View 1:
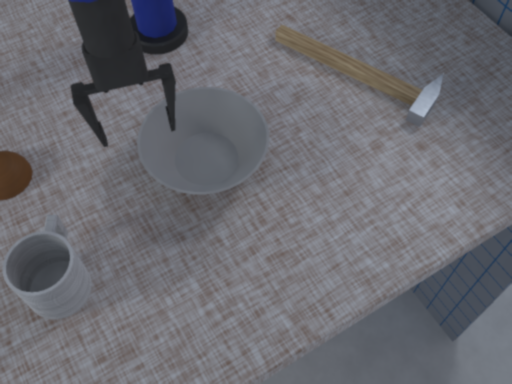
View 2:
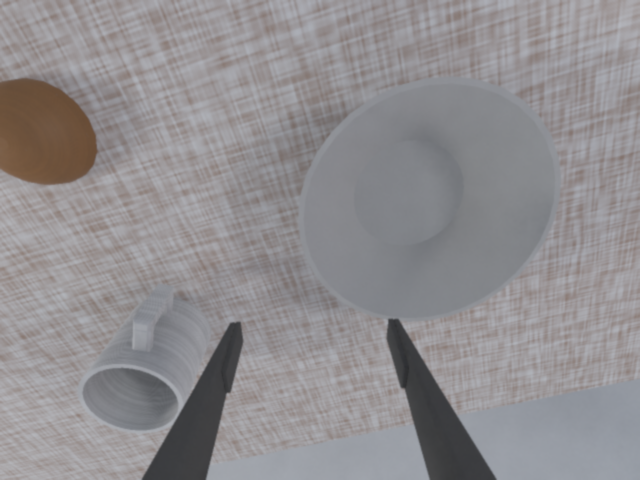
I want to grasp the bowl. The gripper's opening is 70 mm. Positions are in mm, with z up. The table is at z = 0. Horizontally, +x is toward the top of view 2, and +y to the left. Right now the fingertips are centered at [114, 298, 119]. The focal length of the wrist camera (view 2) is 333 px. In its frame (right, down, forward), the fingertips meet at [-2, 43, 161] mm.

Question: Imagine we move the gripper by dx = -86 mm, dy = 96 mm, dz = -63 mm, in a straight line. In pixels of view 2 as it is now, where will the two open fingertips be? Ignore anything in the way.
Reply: [142, 363] and [235, 360]

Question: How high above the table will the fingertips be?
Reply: 56 mm

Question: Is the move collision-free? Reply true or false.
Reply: false
